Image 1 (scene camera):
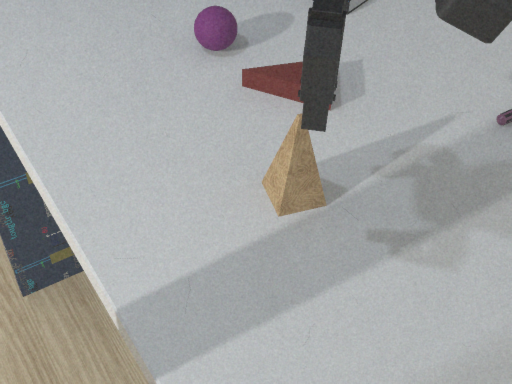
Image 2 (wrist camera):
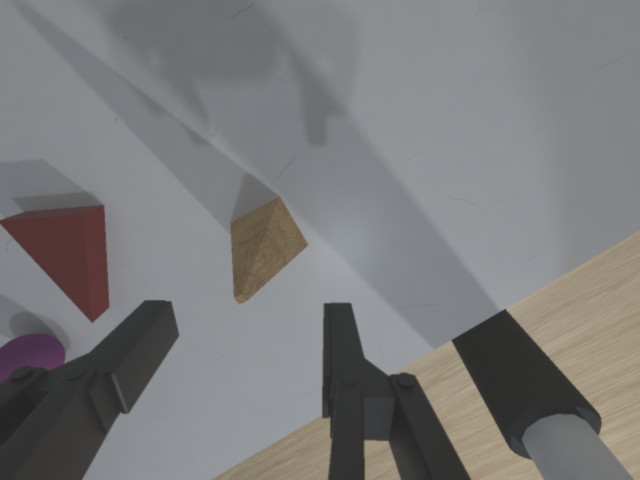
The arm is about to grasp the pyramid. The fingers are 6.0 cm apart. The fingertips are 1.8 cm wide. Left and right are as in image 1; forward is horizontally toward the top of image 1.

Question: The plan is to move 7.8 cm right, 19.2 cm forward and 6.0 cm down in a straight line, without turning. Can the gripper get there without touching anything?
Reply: Yes
